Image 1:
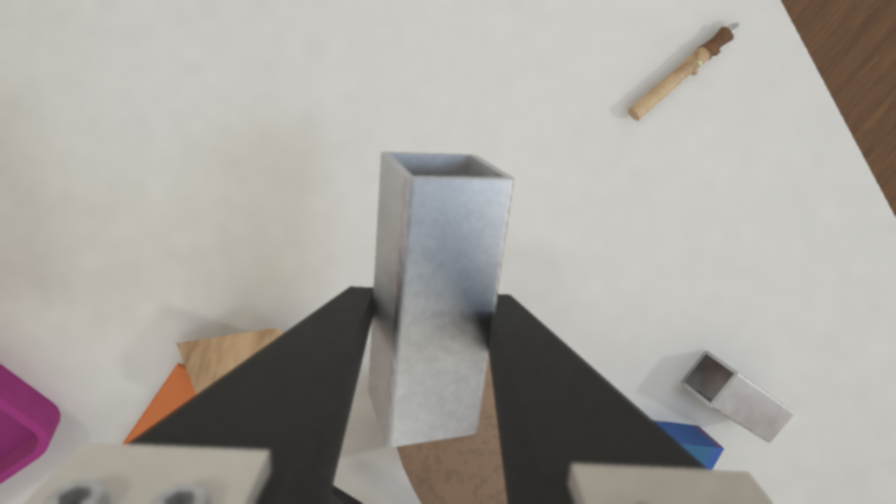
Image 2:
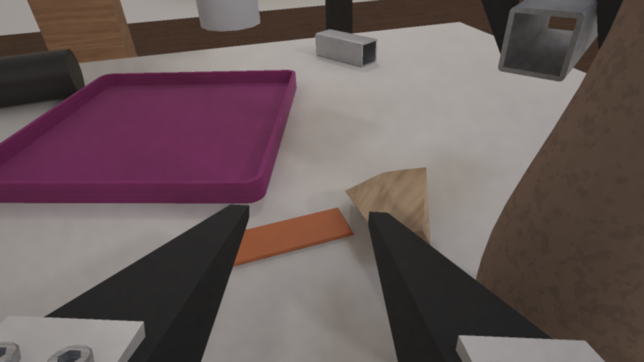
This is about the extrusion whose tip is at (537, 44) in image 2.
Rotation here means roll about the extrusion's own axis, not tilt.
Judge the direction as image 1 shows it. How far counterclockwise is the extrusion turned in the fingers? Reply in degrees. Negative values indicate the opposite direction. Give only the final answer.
18.7
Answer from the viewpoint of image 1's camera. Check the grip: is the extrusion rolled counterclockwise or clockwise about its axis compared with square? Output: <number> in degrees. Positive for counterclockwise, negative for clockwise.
18.7
